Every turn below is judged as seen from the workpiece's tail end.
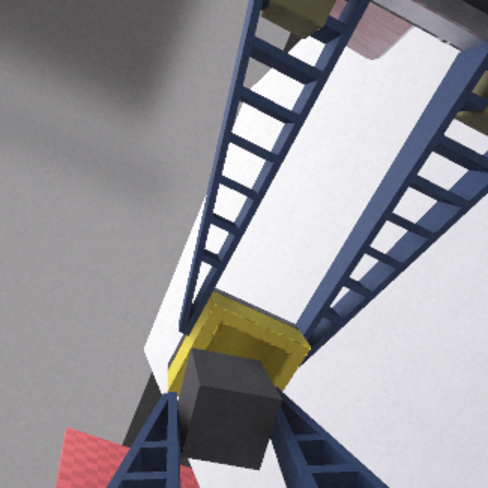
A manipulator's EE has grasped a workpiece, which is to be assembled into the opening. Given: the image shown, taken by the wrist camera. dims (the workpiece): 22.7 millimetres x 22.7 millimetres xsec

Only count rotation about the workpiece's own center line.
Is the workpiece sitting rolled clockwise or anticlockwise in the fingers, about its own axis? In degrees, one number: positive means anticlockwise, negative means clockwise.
-16
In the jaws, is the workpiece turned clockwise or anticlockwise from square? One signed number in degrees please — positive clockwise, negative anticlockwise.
+16
